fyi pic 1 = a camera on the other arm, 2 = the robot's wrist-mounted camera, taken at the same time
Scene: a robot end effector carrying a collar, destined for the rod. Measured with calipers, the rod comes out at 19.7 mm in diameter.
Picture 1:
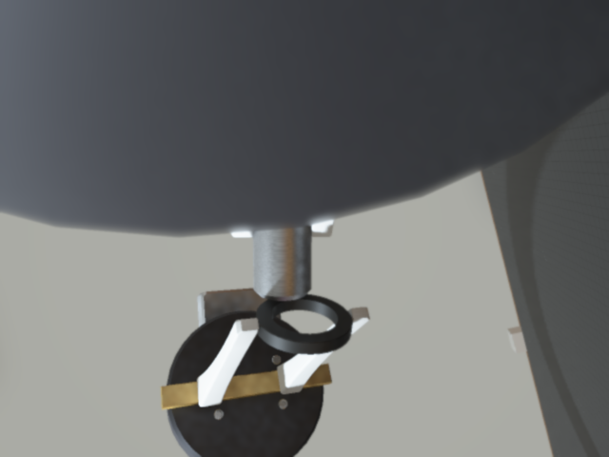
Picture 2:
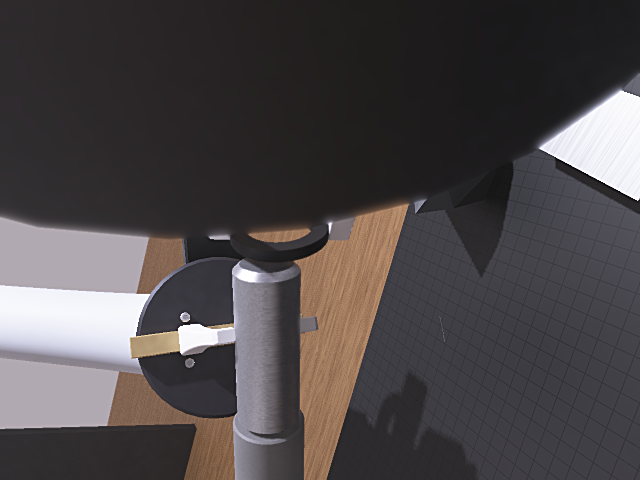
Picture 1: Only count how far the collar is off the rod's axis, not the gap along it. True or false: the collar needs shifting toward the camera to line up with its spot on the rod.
False
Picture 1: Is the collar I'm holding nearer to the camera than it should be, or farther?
It's nearer than it should be.
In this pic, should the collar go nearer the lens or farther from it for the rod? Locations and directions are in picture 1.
Farther
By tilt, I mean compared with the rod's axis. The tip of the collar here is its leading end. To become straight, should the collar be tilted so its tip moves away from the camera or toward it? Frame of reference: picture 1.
It should be tilted so its tip moves away from the camera.
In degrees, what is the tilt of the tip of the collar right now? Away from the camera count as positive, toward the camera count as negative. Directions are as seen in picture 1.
-10°
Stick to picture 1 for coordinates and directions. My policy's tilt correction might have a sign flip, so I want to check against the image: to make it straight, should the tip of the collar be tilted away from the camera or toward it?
The tip should be tilted away from the camera.
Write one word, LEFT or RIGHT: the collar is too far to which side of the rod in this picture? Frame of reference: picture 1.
RIGHT
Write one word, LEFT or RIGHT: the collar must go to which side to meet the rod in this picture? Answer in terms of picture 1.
LEFT
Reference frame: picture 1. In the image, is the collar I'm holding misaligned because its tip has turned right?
Yes
